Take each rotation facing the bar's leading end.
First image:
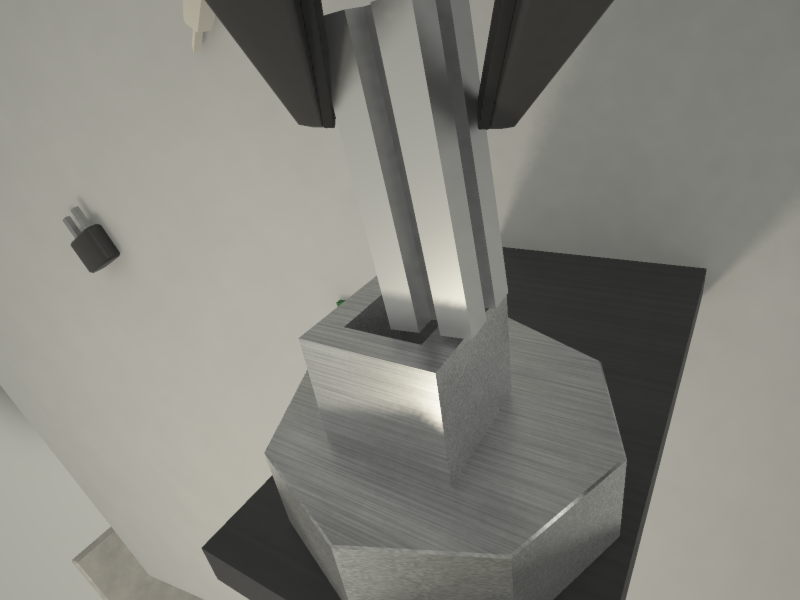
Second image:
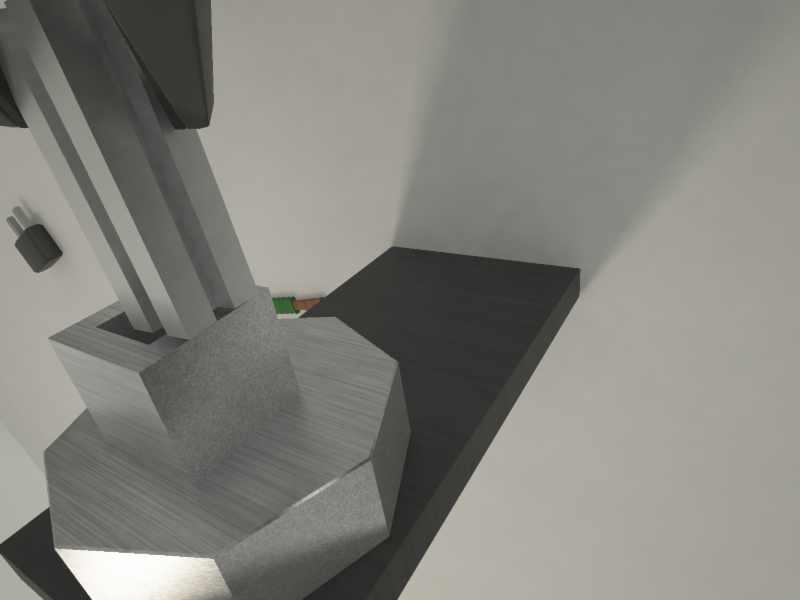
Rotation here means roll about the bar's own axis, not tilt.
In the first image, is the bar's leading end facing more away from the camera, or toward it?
away

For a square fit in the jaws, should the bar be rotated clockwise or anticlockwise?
clockwise
